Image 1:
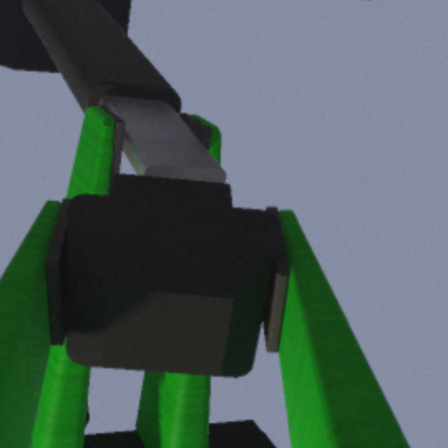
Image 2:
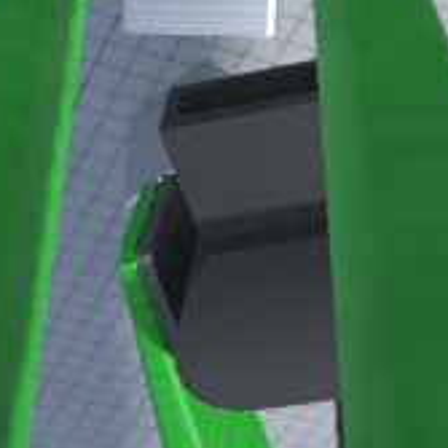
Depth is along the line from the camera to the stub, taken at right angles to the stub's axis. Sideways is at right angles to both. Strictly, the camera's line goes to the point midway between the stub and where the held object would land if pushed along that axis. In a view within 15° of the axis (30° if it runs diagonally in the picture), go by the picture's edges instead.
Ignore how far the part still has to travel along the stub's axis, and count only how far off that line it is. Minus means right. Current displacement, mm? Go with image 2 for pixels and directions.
-6 mm
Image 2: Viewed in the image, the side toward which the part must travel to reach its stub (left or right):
Left
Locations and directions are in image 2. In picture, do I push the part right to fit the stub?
No
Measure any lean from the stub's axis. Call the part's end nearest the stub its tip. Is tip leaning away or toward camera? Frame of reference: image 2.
away
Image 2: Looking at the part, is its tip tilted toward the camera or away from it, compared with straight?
away
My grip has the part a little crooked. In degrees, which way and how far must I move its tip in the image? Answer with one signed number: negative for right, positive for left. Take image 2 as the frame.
-19°
